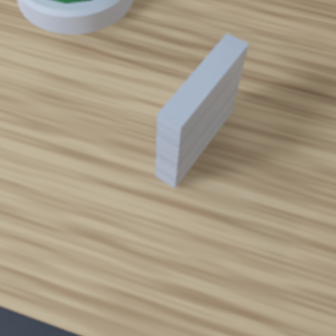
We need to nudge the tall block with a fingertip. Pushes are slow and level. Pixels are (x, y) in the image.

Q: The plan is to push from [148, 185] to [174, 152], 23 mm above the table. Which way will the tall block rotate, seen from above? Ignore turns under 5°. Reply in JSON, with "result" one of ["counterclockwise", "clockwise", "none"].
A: {"result": "none"}
